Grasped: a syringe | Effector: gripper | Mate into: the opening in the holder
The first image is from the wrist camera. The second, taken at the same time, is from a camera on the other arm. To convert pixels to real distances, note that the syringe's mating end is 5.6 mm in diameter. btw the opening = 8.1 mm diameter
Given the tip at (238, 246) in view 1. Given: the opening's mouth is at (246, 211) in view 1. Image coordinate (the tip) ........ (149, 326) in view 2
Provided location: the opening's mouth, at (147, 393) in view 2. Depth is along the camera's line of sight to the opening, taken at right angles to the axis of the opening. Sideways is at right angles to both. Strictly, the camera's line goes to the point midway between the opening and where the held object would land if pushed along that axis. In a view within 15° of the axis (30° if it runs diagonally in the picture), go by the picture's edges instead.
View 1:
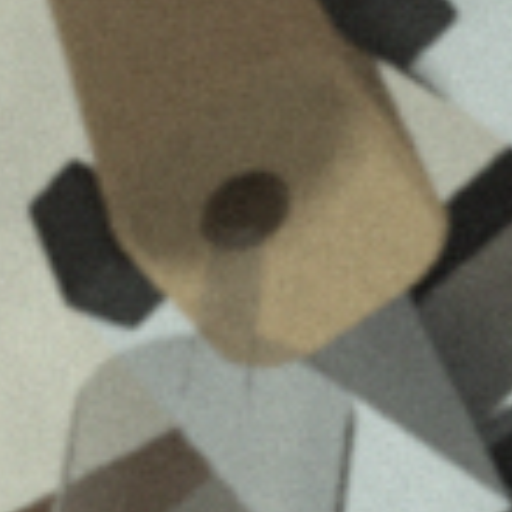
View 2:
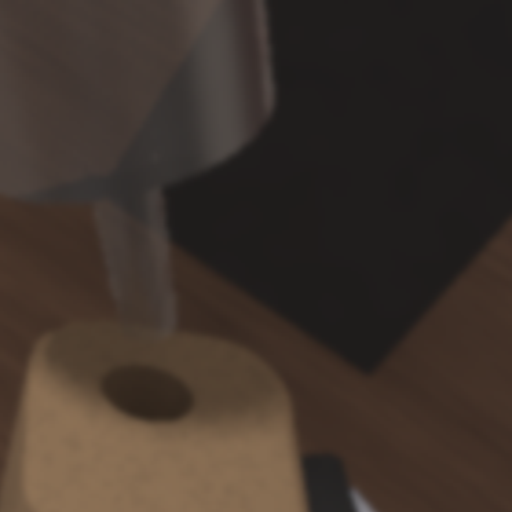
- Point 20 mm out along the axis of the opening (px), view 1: (296, 350)
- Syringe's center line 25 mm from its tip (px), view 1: (201, 480)
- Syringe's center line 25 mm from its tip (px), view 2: (102, 57)
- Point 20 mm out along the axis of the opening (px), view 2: (207, 194)
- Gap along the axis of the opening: 5.8 mm
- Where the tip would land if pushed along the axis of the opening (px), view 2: (133, 379)
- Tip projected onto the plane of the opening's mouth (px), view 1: (225, 208)
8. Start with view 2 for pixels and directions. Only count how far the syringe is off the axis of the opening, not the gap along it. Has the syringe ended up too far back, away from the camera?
Yes
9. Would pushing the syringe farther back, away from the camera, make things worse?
Yes
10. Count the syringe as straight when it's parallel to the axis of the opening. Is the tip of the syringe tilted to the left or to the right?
The tip is tilted to the right.
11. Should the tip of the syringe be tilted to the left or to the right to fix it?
The tip should be tilted to the left.
